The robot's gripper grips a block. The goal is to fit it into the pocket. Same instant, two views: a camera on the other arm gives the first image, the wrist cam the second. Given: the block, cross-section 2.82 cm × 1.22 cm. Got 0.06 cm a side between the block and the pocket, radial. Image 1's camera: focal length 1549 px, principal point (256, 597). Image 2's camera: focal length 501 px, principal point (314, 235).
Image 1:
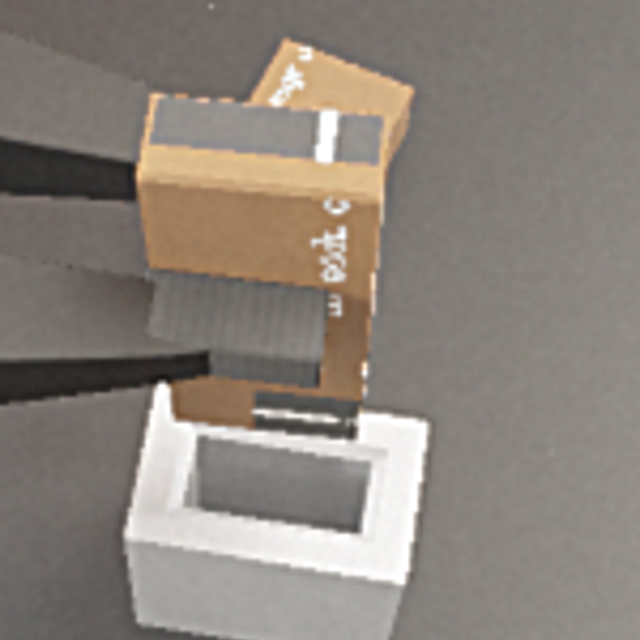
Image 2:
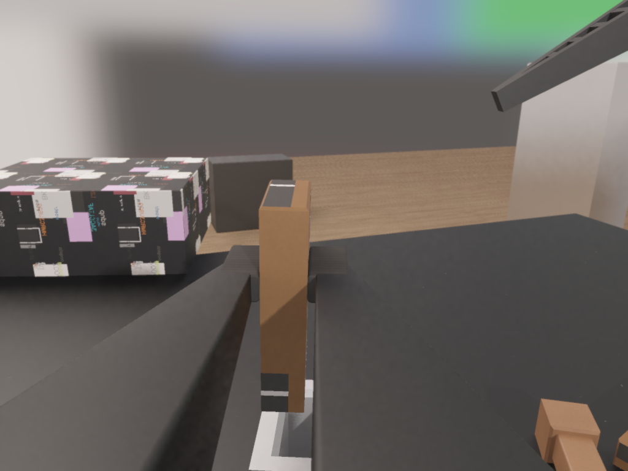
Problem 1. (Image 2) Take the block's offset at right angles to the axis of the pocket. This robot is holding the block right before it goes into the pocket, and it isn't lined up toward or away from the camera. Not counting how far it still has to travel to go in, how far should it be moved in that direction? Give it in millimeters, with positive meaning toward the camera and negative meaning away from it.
-2.2 mm
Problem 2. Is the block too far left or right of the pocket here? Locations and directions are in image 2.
left
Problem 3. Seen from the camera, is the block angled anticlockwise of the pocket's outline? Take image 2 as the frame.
Yes
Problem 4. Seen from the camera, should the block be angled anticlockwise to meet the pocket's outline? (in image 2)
No
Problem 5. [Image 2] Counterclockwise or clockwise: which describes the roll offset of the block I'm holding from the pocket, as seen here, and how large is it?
Counterclockwise, 2°.
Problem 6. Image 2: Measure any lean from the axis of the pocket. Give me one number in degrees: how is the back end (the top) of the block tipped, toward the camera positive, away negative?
+2°
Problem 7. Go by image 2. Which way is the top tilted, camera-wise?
Toward the camera.
